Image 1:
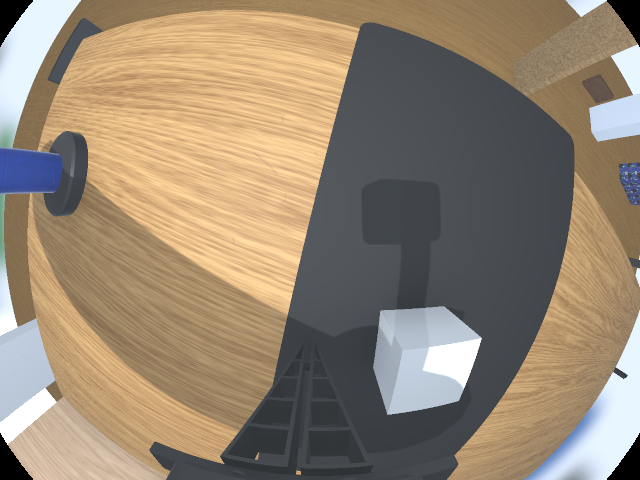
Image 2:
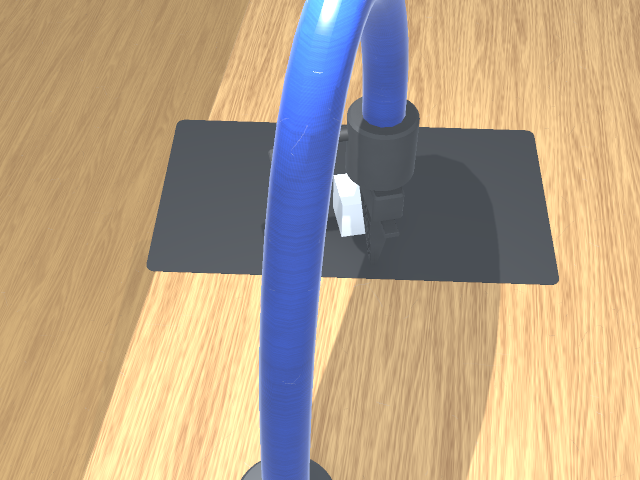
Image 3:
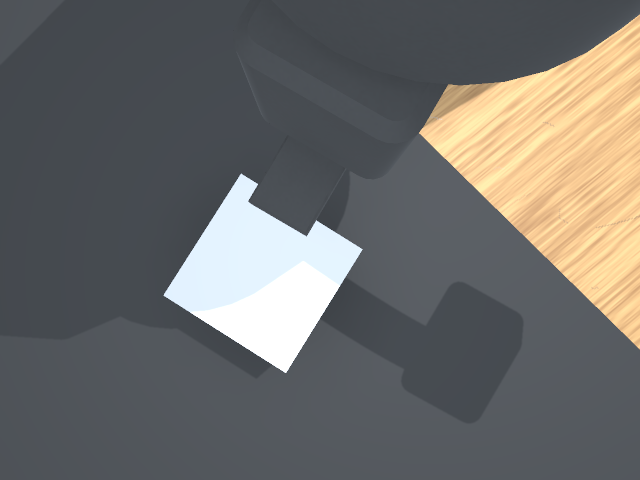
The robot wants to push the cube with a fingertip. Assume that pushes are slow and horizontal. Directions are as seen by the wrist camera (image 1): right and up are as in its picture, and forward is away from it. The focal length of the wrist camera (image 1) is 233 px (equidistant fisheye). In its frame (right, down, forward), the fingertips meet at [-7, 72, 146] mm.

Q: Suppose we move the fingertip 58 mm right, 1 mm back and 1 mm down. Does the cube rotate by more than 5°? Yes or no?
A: No

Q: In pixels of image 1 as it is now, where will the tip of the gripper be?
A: [393, 344]

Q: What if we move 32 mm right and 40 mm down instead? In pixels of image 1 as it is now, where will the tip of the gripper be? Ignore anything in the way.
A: [353, 390]

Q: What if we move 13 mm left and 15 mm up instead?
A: [289, 325]

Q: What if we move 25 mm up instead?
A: [309, 311]
